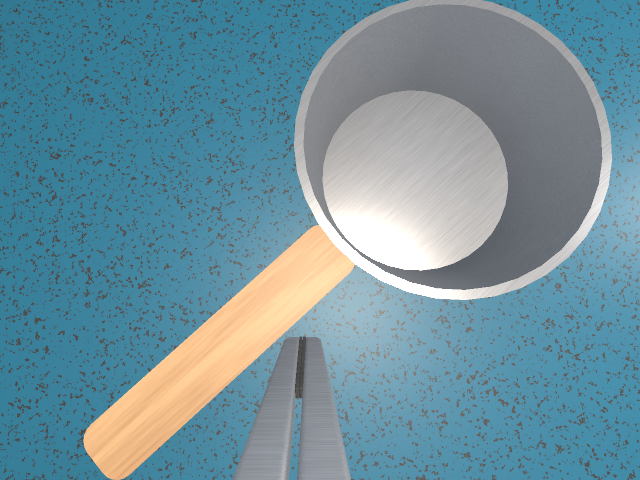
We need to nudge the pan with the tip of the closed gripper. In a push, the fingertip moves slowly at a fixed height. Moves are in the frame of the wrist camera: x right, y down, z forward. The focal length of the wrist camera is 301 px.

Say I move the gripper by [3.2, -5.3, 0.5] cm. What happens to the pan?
It slides along with almost no turn.

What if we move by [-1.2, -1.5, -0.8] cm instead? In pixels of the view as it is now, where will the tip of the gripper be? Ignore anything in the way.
[275, 313]

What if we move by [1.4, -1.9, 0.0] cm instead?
[333, 302]
